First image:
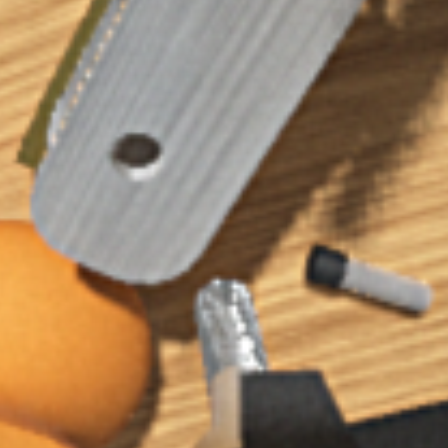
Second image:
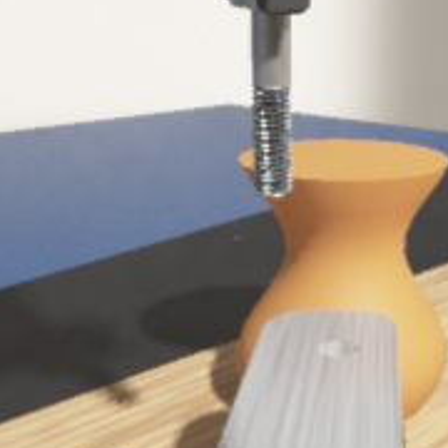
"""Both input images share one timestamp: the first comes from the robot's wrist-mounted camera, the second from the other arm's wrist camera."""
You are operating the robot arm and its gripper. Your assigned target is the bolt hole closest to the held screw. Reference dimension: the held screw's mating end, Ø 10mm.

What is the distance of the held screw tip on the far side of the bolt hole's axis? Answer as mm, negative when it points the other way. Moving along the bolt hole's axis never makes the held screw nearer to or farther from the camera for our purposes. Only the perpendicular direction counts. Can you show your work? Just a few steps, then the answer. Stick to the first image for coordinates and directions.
The first image: tip at [223, 304], bolt hole at [136, 156]
The second image: tip at [272, 190], bolt hole at [339, 348]
Let g be the gap along the axis, d the offset away from the first image's camera, and s the offset to the right in the first image
s ≈ 15.8 mm
In the first image it looks 23.6 mm out along the axis: 0.42 g + 0.91 d - 0.08 s = 23.6
In the second image it looks 39.8 mm out along the axis: 0.91 g + 0.37 d - 0.17 s = 39.8
Solving: g = 43.8 mm, d = 7.1 mm
Final answer: 7.1

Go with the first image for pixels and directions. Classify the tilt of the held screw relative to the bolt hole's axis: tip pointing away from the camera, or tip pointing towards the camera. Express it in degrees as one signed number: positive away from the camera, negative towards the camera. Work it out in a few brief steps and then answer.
Tip at [223, 304]
20 mm back along its center line: [235, 364]
If it were straight, that would be at [229, 375]
The difference has a component of 10.6 px towards the camera
At about 5.27 px/mm, that's 10.6 / 5.27 = 2.0 mm
Its back end leans asin(2.0 / 20) = 6° that way, so its tip points away from the camera
Final answer: 6

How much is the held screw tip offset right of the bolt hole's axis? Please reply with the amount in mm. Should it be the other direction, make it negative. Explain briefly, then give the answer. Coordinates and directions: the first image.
Tip at [223, 304], bolt hole at [136, 156]
Gap along the axis ≈ 43.5 mm
Pushed straight in, it lands at [215, 189]
Its miss has a component of 78.0 px right
Scale that way ≈ 4.95 px/mm
Offset = 78.0 / 4.95 = 15.8 mm
Final answer: 15.8

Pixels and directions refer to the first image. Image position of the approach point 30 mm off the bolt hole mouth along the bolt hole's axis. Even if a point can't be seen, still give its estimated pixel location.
[131, 227]

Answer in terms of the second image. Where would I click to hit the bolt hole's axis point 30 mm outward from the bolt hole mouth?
[340, 241]

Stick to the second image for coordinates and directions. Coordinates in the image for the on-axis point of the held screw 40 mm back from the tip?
[270, 36]

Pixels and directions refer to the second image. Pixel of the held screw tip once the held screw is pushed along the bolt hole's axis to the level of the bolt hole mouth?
[272, 350]
